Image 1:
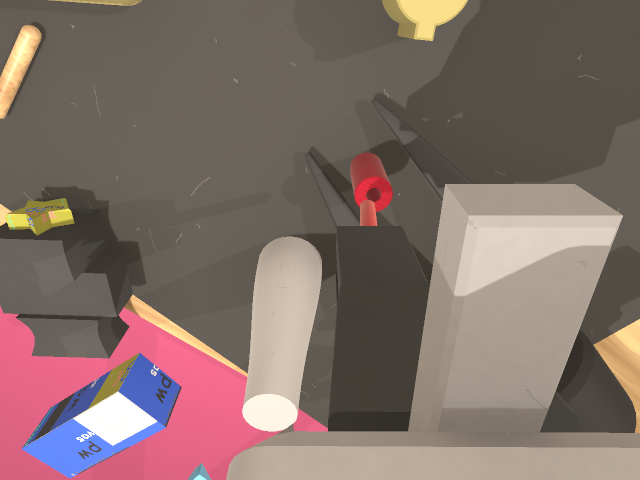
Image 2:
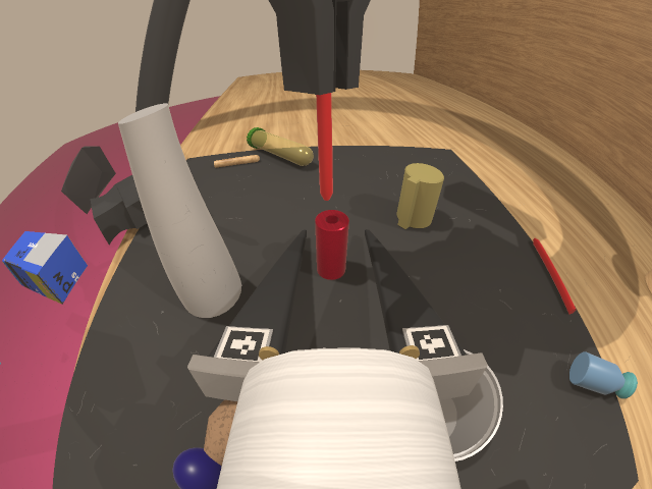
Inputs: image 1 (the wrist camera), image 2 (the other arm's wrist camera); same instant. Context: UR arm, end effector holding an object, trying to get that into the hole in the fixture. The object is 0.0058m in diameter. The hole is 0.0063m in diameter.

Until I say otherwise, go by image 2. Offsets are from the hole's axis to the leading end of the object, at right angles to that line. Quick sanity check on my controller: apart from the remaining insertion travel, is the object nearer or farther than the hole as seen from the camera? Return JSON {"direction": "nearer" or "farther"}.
{"direction": "farther"}
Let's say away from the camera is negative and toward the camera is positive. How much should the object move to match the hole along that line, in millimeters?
+2.5 mm
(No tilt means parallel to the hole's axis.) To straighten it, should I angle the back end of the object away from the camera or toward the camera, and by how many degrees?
Toward the camera, 5 degrees
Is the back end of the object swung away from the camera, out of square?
Yes
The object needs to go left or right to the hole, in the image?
Right
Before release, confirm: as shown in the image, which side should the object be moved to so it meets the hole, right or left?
Right
